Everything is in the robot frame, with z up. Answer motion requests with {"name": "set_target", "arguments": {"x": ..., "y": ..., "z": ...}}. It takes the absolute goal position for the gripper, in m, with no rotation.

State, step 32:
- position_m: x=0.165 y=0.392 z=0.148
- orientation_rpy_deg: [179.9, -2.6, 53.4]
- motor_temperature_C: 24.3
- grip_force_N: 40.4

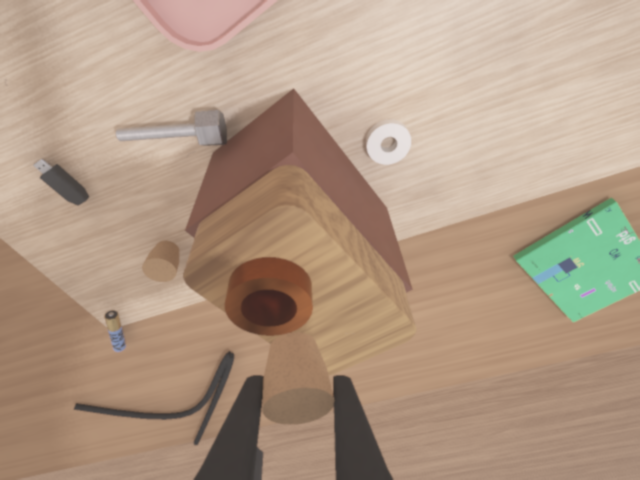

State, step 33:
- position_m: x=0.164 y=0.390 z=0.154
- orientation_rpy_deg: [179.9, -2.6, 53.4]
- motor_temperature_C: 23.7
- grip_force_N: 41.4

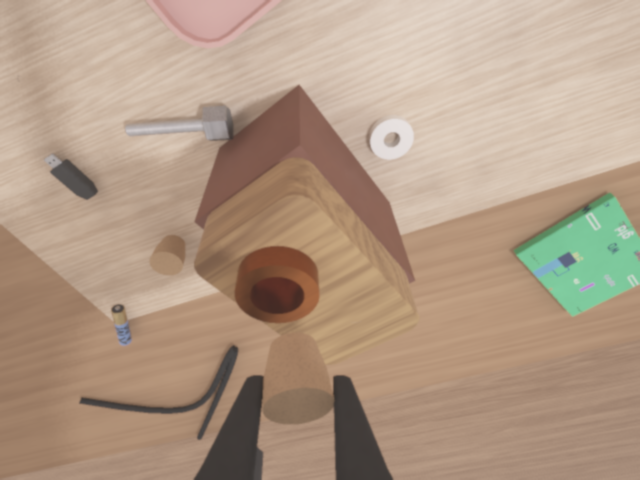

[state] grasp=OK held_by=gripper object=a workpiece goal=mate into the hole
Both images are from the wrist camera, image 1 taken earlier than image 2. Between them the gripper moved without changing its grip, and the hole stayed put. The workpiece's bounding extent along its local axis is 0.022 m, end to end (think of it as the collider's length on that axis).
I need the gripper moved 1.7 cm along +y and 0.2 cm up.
{"name": "set_target", "arguments": {"x": 0.164, "y": 0.407, "z": 0.156}}
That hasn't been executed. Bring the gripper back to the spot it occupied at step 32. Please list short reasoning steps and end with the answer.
Now at x=0.164 y=0.390 z=0.154
Move by x=0.001 y=0.002 z=-0.006
x: 0.164 + 0.001 = 0.165
y: 0.390 + 0.002 = 0.392
z: 0.154 - 0.006 = 0.148
So: {"name": "set_target", "arguments": {"x": 0.165, "y": 0.392, "z": 0.148}}
